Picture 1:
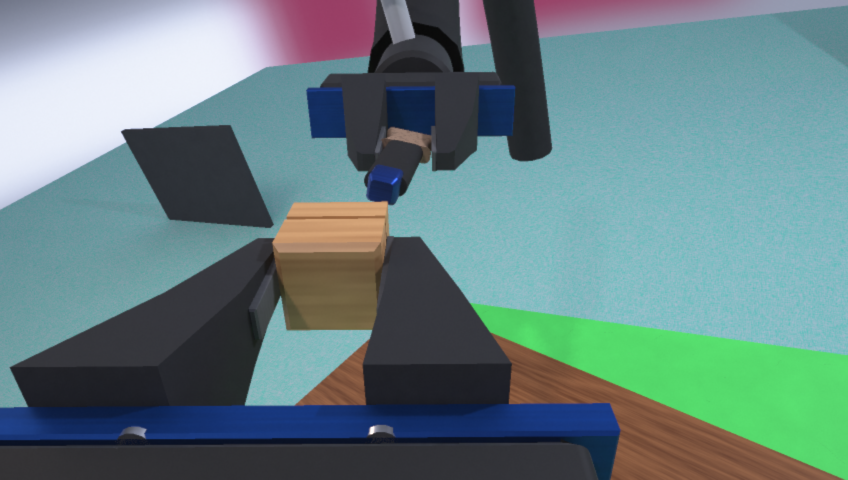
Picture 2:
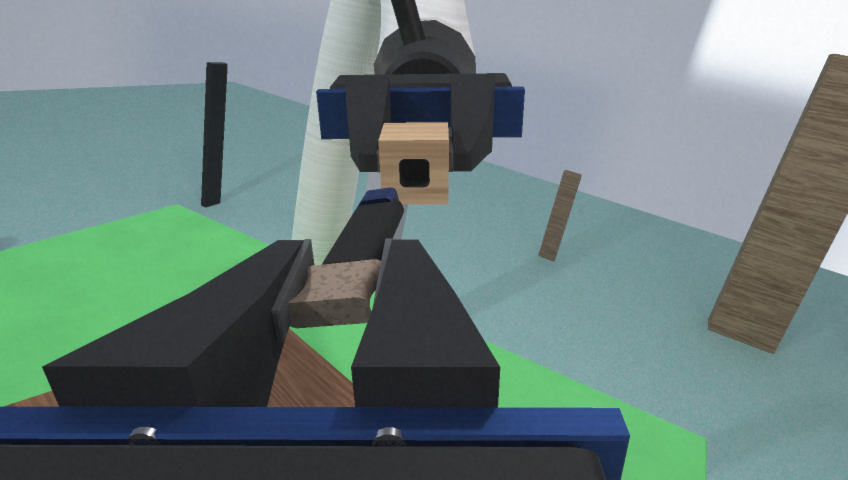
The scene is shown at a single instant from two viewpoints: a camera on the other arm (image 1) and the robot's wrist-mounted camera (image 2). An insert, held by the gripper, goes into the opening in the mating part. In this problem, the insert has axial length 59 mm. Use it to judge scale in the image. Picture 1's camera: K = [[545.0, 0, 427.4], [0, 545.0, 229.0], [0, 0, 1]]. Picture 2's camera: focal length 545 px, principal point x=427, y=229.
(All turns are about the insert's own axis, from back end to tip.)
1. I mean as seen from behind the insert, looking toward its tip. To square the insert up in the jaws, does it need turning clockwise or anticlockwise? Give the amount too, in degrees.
clockwise, 11 degrees

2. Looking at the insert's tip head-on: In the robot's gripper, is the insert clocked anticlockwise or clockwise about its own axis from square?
clockwise

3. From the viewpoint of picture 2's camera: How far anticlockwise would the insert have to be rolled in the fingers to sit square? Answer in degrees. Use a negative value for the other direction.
-11

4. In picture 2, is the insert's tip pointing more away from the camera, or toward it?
away
